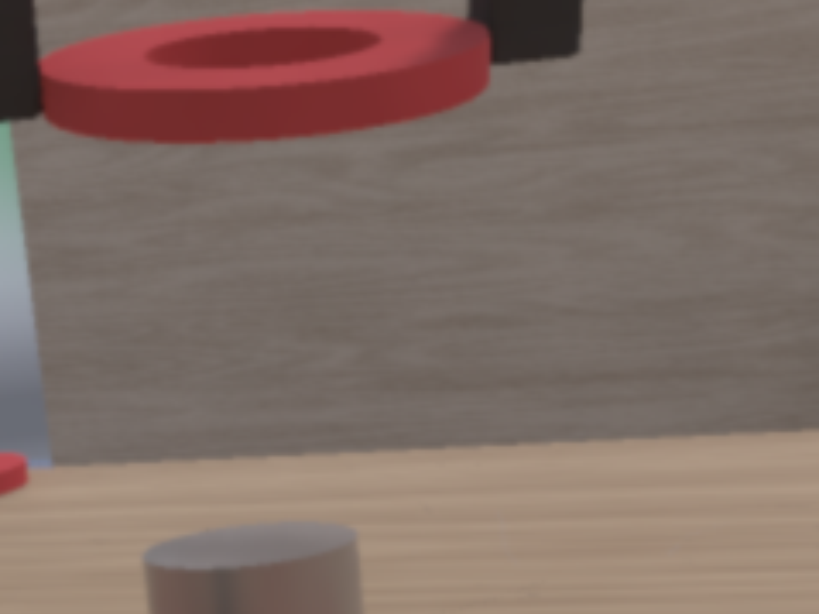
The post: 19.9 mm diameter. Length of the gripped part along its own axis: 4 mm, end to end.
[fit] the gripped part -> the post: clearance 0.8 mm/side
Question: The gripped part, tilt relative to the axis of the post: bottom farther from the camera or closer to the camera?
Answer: Farther
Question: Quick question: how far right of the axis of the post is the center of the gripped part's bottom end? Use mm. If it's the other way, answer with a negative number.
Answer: 6
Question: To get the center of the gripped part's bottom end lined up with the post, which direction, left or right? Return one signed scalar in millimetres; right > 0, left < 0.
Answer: -6
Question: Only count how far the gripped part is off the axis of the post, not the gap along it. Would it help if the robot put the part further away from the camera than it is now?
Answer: No
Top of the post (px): [249, 544]
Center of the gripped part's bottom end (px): [265, 97]
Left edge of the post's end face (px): [142, 555]
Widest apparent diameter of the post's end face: 216 px
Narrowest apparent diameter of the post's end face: 41 px
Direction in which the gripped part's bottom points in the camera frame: [0.08, 0.91, 0.41]
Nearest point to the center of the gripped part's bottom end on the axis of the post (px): [203, 105]
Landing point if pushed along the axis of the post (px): [307, 523]
